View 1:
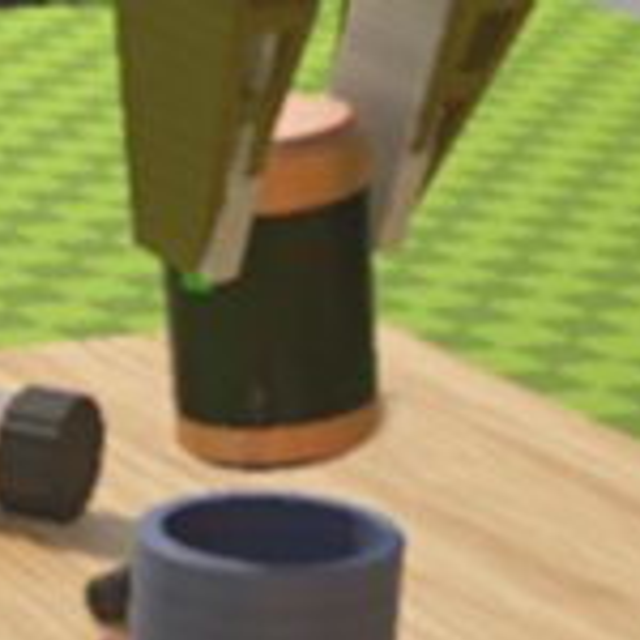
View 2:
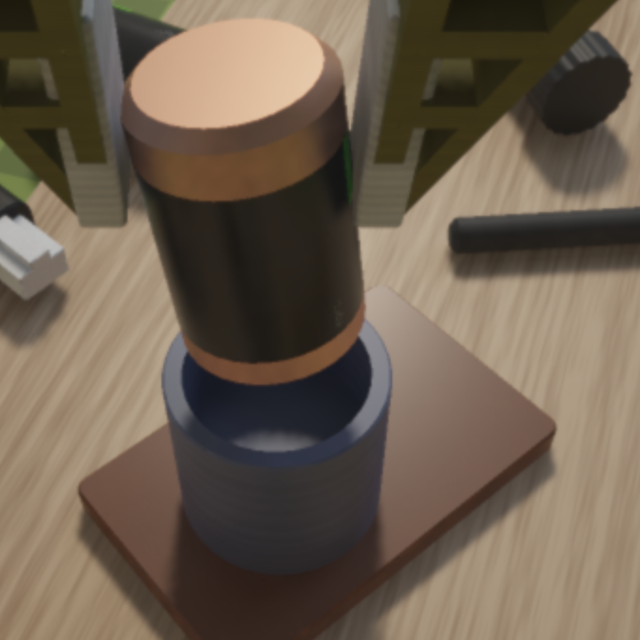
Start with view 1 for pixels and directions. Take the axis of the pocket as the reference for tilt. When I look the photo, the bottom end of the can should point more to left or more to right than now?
left
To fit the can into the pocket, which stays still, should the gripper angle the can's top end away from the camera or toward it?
Angle the top end 2 degrees away from the camera.
